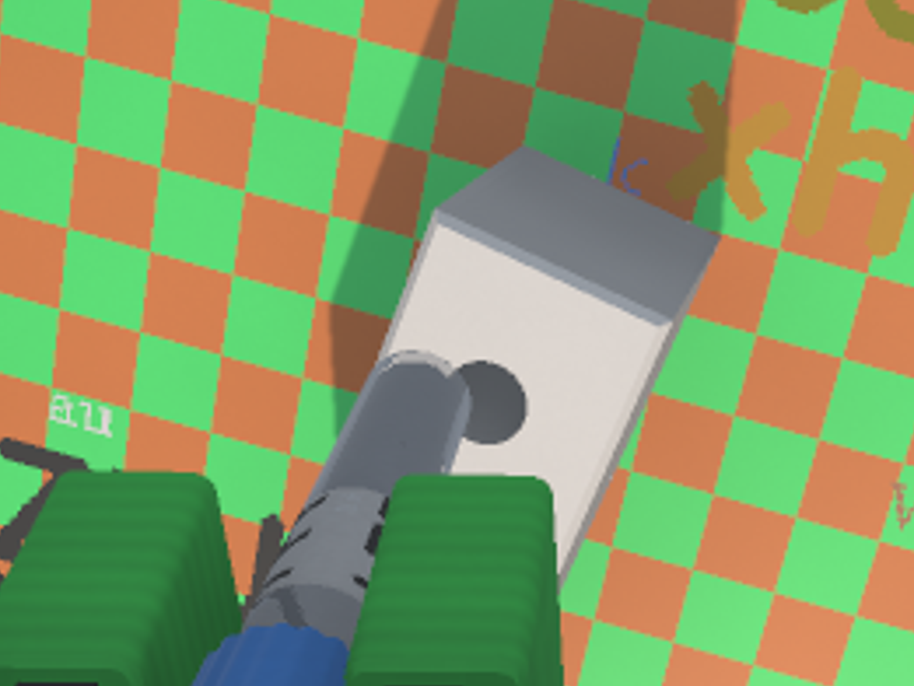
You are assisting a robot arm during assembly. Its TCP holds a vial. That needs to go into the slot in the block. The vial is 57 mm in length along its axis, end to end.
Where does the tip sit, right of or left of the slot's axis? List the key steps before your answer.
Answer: Tip at [419, 396], slot at [484, 403]
Gap along the axis ≈ 42.1 mm
Pushed straight in, it lands at [531, 278]
Its miss has a component of 52.6 px right
Scale that way ≈ 8.9 px/mm
Offset = 52.6 / 8.9 = 5.9 mm
Answer: Right
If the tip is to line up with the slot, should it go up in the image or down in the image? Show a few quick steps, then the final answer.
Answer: Tip at [419, 396], slot at [484, 403]
Gap along the axis ≈ 42.1 mm
Pushed straight in, it lands at [531, 278]
Its miss has a component of 126.7 px up in the image
Scale that way ≈ 8.79 px/mm
Offset = 126.7 / 8.79 = 14.4 mm
Answer: Down
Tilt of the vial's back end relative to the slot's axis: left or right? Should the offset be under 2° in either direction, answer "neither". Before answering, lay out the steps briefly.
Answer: Tip at [419, 396]
30 mm back along its center line: [351, 558]
If it were straight, that would be at [294, 526]
The difference has a component of 52.4 px right
At about 13.83 px/mm, that's 52.4 / 13.83 = 3.8 mm
Its back end leans asin(3.8 / 30) = 7° that way, so its tip points left
Answer: Right
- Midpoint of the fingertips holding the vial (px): [327, 617]
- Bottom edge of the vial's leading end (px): [422, 440]
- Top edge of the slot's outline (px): [482, 360]
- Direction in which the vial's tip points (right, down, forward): [0.00, -0.43, 0.90]
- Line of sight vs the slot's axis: 23°
